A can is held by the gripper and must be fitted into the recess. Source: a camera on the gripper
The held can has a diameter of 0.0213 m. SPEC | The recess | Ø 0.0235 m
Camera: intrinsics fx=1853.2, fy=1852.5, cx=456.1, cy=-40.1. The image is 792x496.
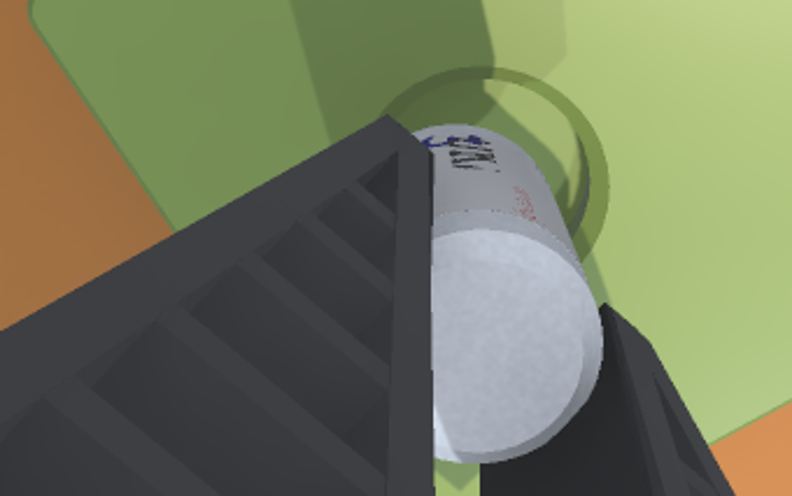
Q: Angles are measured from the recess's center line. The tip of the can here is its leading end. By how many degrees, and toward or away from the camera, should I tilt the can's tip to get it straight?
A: 2 degrees, toward the camera.

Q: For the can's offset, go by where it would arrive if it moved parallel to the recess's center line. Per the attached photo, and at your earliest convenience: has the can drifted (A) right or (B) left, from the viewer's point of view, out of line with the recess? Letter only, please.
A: B

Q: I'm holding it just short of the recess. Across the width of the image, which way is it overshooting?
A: To the left.

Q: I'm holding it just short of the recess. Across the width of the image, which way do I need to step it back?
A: To the right.

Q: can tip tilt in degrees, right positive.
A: -6

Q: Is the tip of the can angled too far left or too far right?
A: Too far left
